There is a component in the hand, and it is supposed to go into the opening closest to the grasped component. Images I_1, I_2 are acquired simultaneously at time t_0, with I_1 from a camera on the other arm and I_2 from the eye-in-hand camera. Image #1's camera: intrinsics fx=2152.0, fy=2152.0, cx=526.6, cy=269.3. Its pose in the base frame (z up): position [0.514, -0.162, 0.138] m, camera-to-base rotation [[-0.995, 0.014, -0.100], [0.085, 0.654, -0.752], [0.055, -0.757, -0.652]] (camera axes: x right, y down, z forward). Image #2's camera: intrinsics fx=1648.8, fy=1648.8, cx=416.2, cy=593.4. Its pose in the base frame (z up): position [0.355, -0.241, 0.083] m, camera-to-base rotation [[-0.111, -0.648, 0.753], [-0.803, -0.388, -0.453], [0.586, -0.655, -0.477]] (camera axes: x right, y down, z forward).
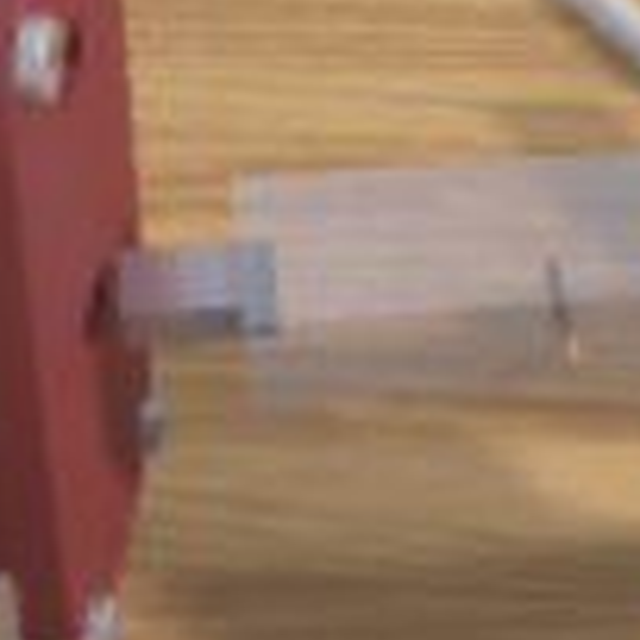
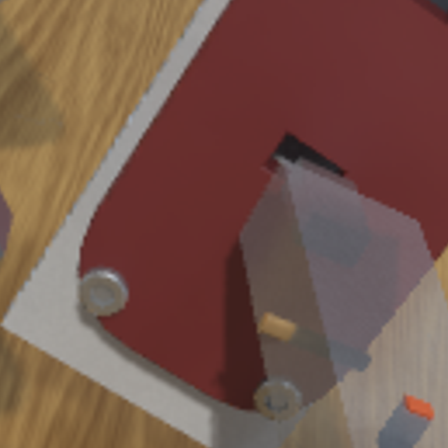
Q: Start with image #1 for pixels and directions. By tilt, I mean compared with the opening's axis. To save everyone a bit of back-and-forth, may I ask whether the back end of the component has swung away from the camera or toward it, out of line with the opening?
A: Away
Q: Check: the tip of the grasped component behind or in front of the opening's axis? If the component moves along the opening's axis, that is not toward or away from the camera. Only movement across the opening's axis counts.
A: behind
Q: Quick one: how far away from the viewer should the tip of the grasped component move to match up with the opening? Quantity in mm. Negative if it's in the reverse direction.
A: -1.2
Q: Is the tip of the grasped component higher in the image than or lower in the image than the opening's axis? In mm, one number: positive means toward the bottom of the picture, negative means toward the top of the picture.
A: -1.3
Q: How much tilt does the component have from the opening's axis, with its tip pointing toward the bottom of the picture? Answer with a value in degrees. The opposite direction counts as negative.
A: 8
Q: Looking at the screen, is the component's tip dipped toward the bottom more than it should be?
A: Yes
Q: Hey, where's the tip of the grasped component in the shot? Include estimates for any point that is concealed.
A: (120, 299)
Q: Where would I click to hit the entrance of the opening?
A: (96, 313)
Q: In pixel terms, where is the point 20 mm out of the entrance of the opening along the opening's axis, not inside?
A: (335, 330)
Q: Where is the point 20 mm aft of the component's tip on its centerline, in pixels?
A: (358, 282)
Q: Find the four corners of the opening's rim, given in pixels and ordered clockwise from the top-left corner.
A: (103, 258), (107, 303), (88, 369), (83, 323)
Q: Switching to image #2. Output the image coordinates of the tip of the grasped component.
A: (317, 184)
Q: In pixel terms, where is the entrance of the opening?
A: (305, 170)
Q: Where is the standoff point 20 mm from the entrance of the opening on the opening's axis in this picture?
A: (296, 243)
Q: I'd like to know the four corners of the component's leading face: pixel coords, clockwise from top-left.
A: (298, 155), (354, 181), (336, 211), (280, 186)
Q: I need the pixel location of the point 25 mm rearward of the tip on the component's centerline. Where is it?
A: (349, 300)
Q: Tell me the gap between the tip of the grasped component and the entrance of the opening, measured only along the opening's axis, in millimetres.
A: 1.7
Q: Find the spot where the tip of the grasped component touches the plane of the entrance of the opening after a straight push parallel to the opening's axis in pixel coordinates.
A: (318, 178)
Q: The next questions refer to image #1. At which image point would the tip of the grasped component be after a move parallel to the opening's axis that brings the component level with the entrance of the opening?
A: (100, 297)
